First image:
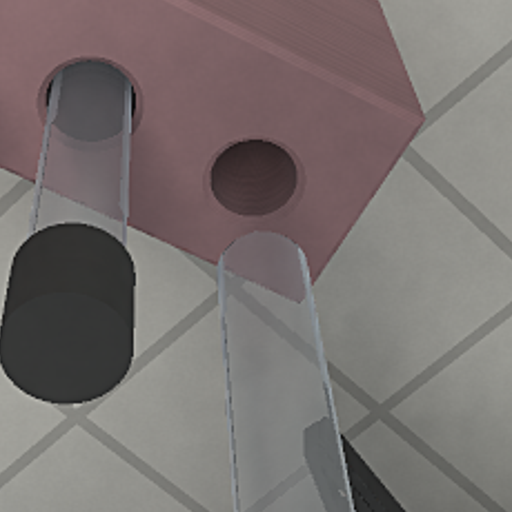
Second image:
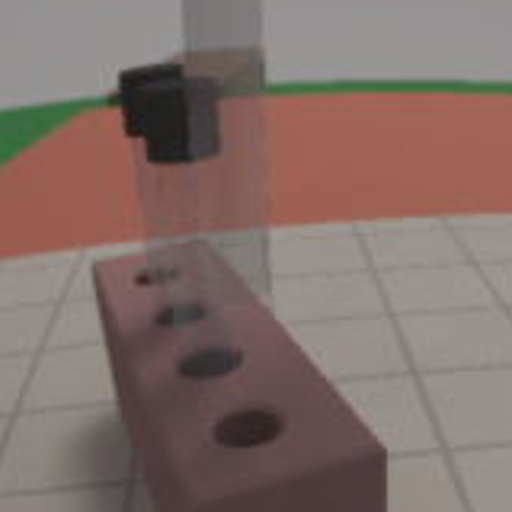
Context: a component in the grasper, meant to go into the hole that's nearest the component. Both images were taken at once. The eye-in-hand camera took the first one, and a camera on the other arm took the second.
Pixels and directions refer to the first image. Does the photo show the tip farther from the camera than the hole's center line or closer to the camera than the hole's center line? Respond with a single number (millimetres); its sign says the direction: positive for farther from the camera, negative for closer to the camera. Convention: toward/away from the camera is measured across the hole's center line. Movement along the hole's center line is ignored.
-1.6
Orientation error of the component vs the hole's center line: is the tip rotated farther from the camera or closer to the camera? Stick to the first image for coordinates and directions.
Farther
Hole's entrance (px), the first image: [254, 182]
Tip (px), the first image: [261, 267]
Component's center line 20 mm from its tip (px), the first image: [274, 368]
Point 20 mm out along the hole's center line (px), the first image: [265, 266]
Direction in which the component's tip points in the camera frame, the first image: [-0.03, -0.37, 0.93]
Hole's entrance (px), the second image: [246, 423]
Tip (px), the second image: [237, 291]
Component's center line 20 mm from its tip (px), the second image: [228, 160]
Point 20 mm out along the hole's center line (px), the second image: [234, 311]
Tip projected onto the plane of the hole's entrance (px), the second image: [250, 418]
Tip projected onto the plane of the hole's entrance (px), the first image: [249, 171]
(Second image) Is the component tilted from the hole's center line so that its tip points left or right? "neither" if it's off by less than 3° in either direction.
neither
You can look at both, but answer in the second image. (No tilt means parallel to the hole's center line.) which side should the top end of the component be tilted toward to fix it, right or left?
left
